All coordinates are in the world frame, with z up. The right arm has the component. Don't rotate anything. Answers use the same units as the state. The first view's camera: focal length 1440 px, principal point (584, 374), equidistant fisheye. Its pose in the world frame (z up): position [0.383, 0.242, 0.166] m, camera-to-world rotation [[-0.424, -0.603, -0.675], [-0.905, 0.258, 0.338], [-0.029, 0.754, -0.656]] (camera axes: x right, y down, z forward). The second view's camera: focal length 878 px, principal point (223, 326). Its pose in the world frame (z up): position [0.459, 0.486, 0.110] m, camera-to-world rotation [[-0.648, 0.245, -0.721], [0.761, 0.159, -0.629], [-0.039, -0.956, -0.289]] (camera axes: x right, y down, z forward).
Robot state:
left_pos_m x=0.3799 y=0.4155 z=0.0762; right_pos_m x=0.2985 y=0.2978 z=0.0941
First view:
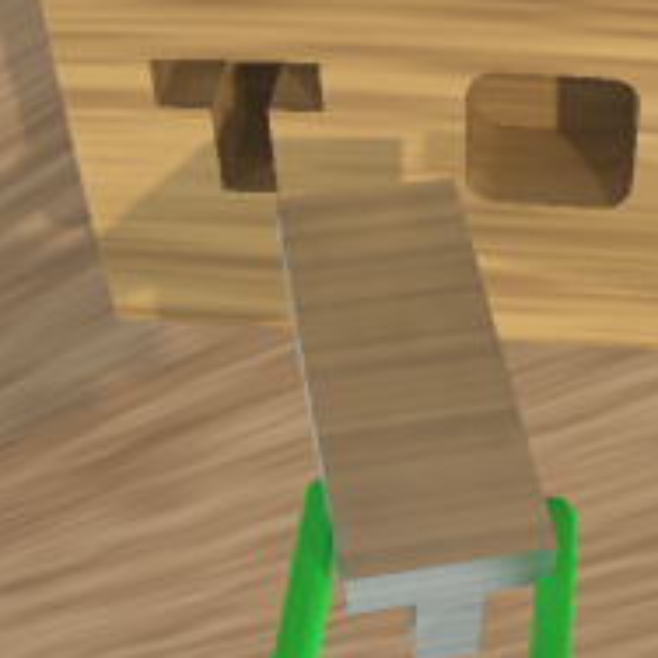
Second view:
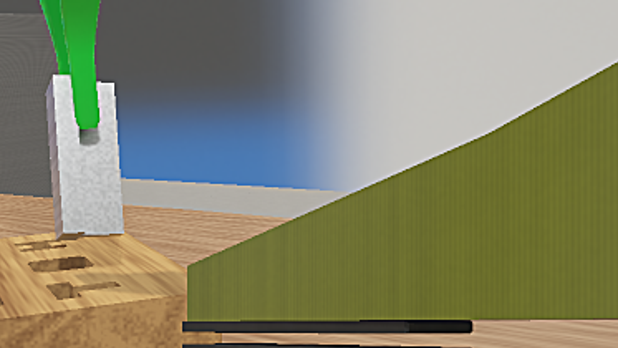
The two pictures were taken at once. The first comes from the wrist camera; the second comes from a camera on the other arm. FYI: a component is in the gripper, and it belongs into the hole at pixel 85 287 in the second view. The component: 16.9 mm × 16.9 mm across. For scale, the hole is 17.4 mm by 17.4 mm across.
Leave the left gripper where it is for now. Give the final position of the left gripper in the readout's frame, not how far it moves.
x=0.3799 y=0.4155 z=0.0762
